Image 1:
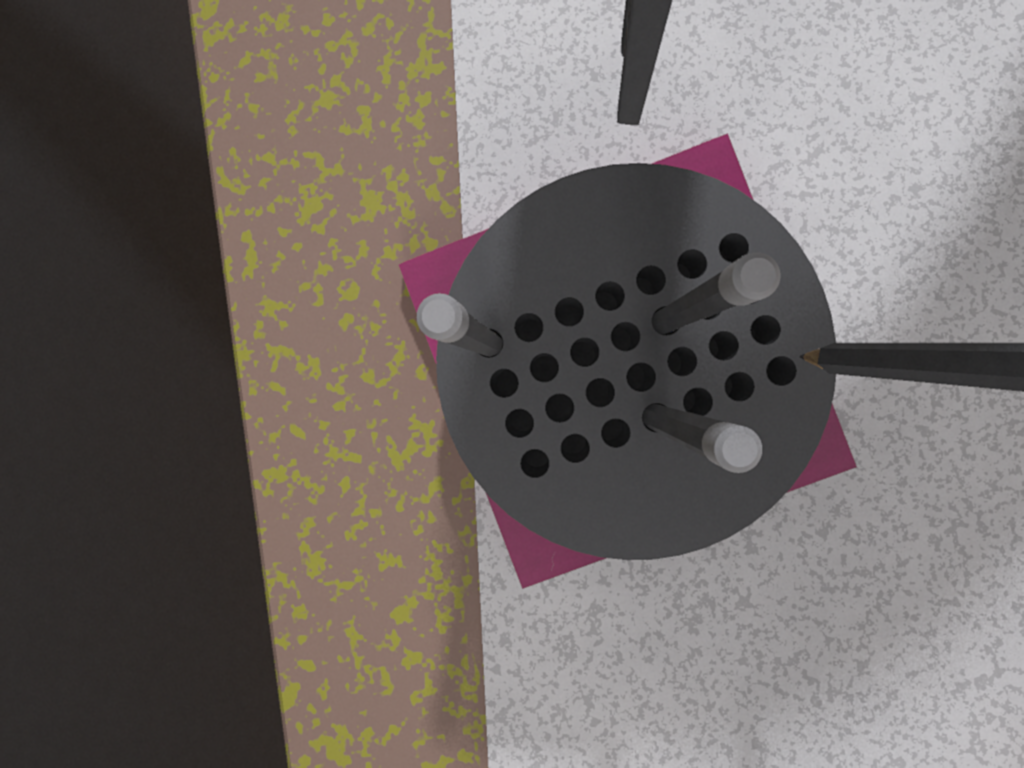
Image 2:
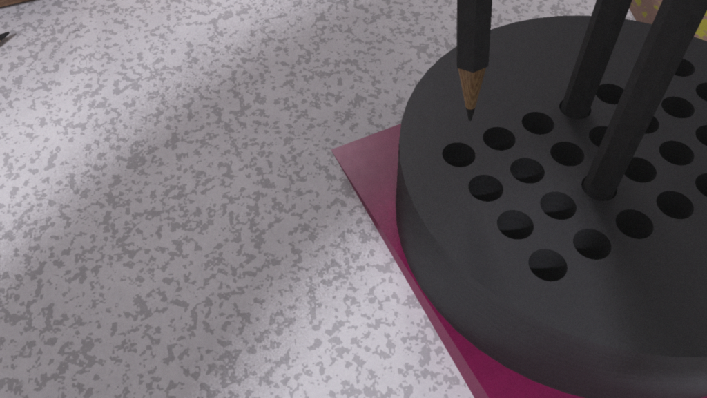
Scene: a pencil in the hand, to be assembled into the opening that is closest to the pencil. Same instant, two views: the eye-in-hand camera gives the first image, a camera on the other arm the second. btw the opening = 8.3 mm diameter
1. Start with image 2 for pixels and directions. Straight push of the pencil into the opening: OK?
No. Swing the pencil's rear end 6 degrees right, pivoting on its leading end. Shift the pencil 1.2 mm left and 3.2 mm away from the camera. Then push it straight in.
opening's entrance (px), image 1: (781, 370)
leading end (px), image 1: (800, 356)
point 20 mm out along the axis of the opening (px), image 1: (807, 370)
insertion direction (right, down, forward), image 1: [0.06, -0.01, 1.00]
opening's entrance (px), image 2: (458, 154)
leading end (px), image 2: (470, 119)
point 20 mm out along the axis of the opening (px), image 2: (468, 94)
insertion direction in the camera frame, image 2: [0.02, 0.61, 0.79]
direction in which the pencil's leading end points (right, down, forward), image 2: [0.12, 0.64, 0.76]
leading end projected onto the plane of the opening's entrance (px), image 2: (462, 164)
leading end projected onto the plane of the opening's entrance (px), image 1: (781, 358)

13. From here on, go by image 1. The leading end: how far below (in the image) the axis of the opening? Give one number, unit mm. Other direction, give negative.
-3.4

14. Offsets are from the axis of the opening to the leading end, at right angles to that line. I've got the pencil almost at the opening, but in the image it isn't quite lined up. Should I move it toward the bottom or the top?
bottom

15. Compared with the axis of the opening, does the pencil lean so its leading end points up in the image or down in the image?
up

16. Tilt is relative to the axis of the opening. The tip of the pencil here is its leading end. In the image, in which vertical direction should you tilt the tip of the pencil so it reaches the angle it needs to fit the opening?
Down
